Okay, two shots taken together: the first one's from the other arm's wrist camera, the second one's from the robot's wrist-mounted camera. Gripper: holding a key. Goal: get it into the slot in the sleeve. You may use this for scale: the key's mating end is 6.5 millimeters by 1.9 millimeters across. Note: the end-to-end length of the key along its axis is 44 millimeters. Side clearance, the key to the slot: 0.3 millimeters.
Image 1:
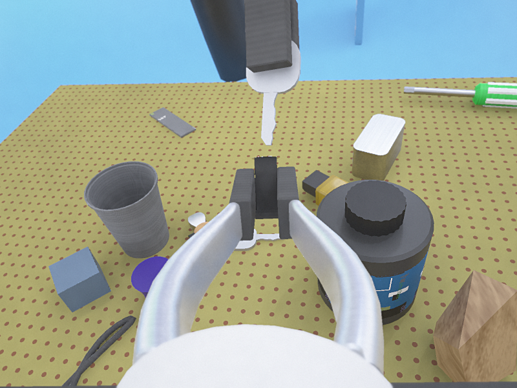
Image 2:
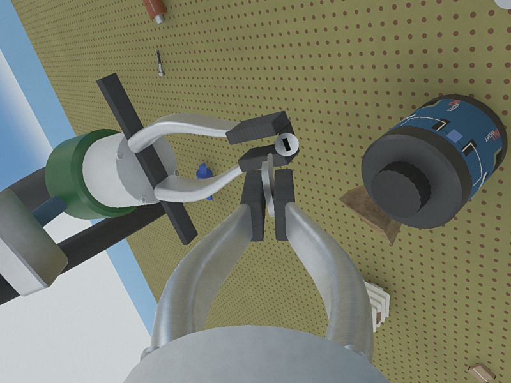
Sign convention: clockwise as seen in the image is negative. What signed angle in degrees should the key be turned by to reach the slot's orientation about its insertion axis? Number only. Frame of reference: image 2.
9

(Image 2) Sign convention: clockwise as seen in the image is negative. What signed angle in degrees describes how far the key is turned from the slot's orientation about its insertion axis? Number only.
-9

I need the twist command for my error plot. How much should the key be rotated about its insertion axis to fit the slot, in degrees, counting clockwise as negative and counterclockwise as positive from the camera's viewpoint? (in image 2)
9°

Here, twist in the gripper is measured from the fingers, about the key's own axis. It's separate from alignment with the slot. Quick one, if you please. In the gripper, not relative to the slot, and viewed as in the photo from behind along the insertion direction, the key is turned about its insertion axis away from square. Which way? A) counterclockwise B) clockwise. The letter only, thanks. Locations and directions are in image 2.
A

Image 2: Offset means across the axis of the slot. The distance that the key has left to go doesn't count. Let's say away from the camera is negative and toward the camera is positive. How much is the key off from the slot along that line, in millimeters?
-5.0 mm

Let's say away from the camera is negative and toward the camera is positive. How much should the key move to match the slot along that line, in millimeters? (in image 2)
+5.0 mm

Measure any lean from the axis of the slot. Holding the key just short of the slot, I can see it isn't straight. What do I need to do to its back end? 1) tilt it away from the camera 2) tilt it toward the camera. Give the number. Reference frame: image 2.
2

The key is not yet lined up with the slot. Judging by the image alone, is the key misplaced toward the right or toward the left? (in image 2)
Toward the left

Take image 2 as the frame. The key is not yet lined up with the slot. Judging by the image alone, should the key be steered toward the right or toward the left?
Toward the right

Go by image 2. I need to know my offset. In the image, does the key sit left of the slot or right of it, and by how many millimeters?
Left of it, 8.2 mm
